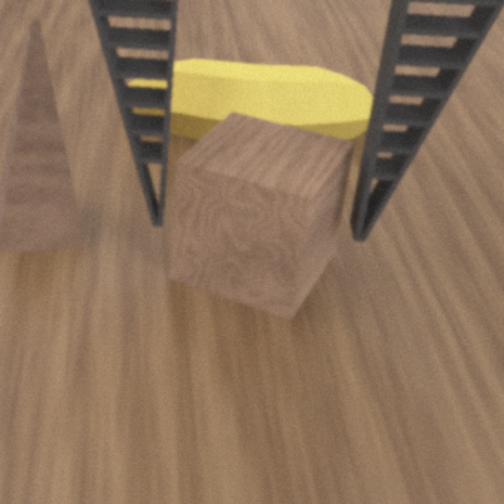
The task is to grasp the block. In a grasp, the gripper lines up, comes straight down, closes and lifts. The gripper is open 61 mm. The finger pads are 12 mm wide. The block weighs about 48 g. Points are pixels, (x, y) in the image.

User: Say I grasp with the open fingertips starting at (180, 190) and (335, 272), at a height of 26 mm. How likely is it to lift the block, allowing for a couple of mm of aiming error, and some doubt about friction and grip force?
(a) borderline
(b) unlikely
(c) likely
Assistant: a
